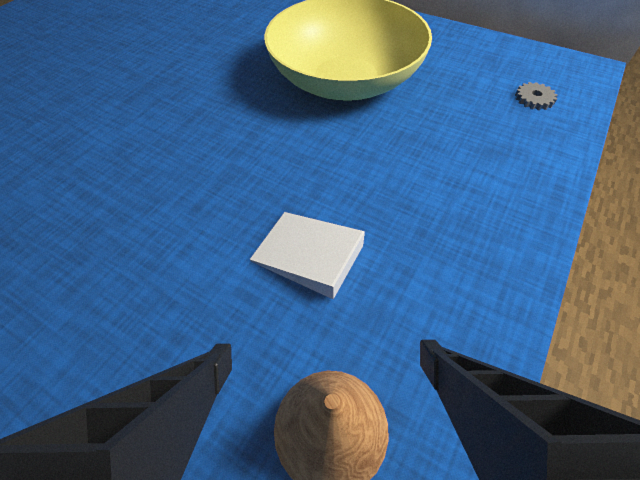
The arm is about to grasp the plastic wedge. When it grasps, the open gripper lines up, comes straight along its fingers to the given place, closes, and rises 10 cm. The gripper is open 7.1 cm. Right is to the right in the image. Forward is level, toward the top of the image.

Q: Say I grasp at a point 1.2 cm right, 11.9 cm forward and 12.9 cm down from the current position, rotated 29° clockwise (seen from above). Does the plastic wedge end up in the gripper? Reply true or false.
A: false
